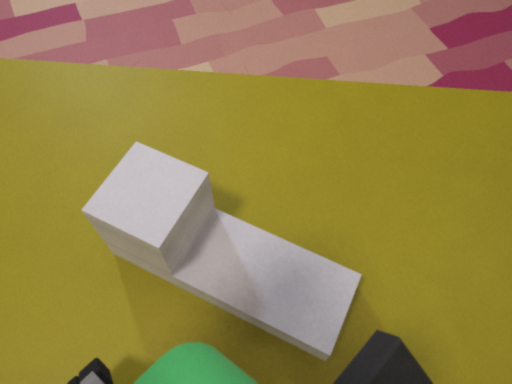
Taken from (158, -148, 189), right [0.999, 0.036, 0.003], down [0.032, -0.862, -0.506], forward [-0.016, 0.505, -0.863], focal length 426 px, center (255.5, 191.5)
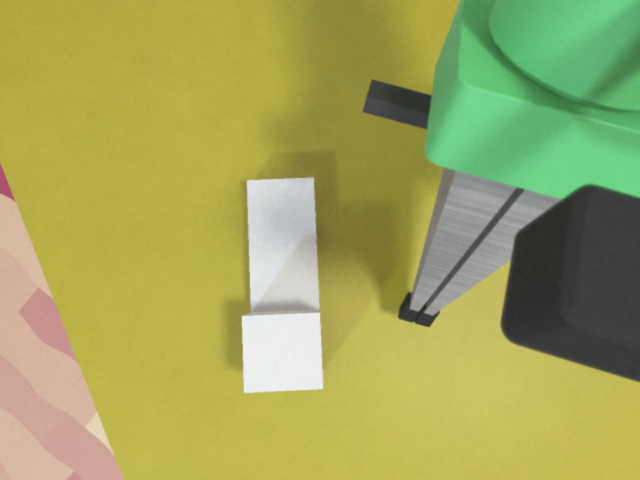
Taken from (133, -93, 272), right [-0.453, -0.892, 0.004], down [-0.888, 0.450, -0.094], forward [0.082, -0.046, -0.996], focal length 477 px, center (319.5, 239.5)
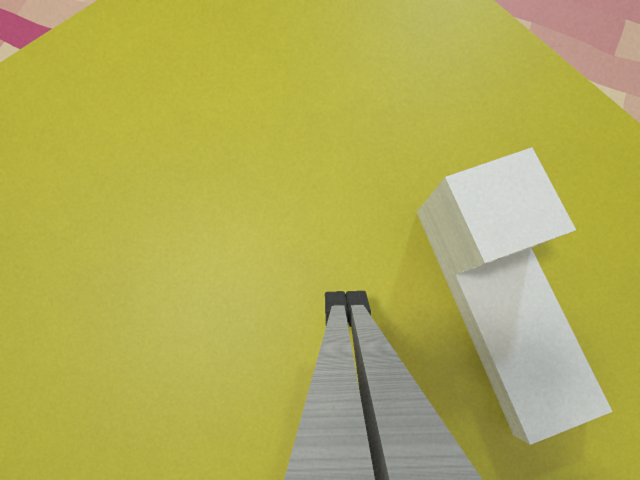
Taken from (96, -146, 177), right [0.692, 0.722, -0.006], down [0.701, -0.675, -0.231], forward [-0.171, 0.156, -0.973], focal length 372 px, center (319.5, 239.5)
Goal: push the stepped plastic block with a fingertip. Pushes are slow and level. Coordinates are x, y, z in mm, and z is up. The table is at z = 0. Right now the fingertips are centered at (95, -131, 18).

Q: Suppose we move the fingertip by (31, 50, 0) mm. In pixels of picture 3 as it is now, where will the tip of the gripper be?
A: (479, 269)

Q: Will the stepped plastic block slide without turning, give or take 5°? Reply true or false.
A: true

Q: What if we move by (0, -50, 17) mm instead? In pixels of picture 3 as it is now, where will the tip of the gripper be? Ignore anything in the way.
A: (249, 392)

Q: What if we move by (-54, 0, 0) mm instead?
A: (261, 212)

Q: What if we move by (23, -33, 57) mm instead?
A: (330, 440)

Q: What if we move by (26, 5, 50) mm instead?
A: (434, 342)

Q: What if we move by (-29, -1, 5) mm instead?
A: (295, 251)

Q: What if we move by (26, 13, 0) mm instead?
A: (412, 323)
